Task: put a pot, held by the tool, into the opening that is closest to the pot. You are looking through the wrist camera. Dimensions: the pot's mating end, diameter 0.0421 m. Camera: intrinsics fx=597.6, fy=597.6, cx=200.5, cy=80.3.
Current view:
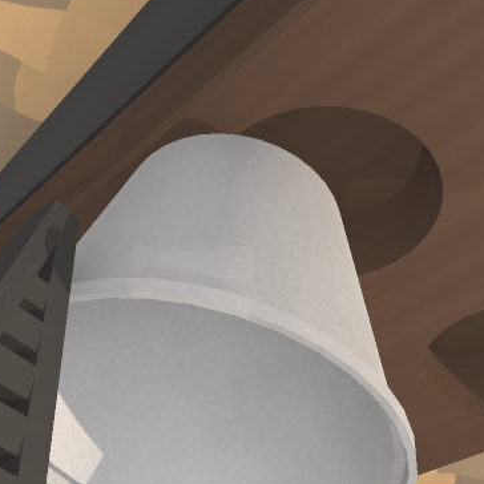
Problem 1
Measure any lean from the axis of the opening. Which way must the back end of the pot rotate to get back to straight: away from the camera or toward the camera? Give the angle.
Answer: Away from the camera, 2.1°
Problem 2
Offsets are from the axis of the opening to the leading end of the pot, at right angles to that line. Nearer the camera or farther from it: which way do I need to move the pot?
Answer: Nearer the camera.
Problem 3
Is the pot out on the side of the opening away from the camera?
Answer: Yes
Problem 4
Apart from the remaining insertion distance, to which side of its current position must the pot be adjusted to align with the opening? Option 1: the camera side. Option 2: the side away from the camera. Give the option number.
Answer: 1
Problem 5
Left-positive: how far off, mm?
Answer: 17.7 mm
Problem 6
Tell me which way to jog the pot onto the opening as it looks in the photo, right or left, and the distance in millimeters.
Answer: Right, 17.7 millimeters
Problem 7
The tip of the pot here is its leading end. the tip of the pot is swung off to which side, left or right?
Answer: right
